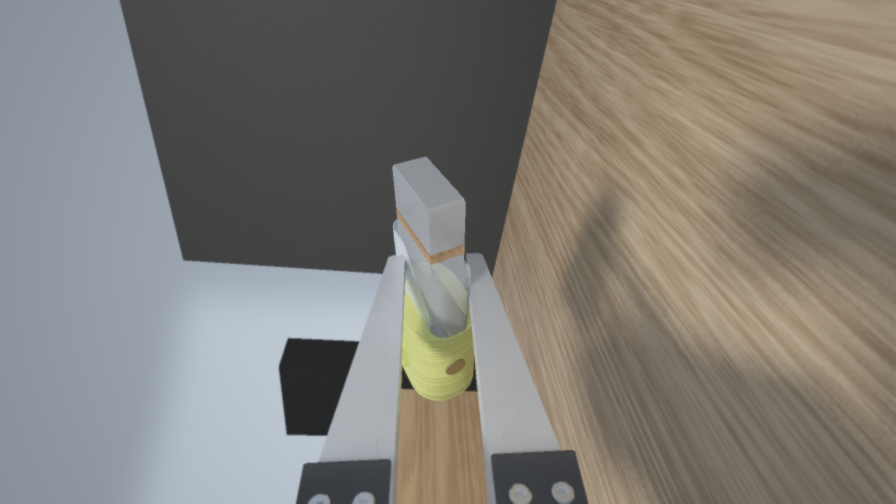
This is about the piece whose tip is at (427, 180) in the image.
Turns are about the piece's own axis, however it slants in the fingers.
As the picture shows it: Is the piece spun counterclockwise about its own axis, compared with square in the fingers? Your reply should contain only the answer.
yes
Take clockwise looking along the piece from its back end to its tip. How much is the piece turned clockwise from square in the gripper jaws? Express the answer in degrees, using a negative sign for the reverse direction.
25
